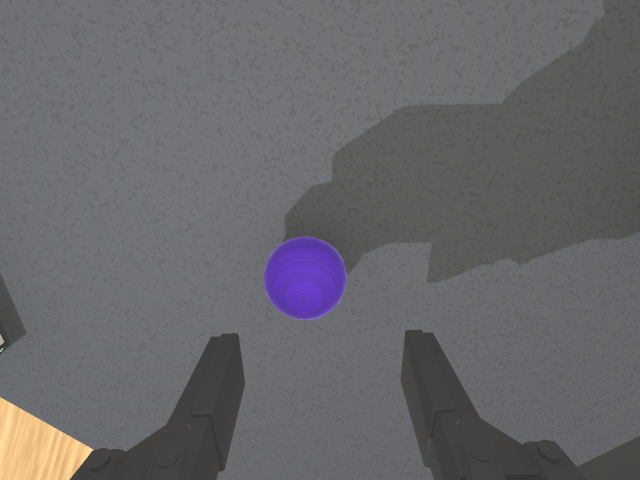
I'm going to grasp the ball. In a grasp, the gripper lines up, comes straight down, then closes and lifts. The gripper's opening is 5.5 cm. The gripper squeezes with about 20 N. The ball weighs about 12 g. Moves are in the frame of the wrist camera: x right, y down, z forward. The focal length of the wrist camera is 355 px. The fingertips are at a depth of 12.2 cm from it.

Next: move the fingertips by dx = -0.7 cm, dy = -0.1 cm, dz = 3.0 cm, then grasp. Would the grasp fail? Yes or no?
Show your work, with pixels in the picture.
Open fingertips: [240, 334] and [368, 332]
Their height above the table: 2.0 cm
Way in: clear.
The fingers overlap it by 0.3 cm from their tips.
They meet a corner or a slope.
That's too steep for friction to hold.
Answer: Yes

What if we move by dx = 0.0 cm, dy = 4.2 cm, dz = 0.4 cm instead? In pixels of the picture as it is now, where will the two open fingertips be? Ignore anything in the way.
[244, 474] and [399, 471]
